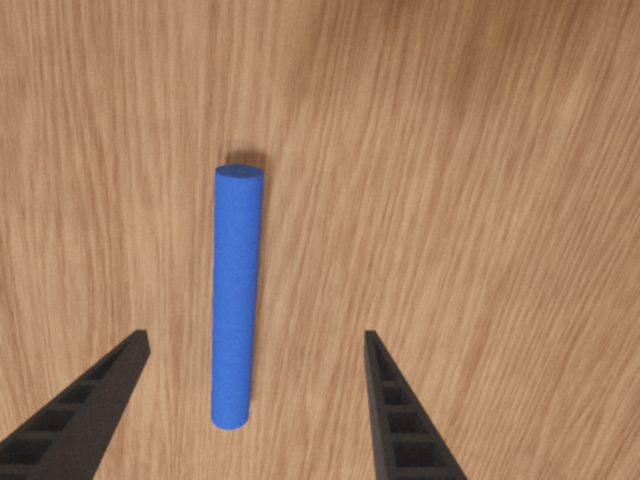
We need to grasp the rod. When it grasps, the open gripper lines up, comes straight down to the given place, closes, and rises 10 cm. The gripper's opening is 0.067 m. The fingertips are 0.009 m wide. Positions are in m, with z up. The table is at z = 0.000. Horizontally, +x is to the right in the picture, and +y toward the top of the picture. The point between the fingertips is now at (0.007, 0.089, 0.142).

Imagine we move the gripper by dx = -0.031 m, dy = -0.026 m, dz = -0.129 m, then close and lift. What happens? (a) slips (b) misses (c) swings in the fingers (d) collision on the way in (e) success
e

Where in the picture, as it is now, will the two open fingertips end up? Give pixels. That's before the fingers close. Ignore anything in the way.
(179, 243) and (293, 243)

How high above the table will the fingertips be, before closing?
0.014 m

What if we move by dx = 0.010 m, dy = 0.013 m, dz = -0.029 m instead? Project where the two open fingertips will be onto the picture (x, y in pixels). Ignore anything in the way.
(198, 262) and (386, 262)

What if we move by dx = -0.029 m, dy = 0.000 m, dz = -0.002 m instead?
(61, 336) and (272, 336)
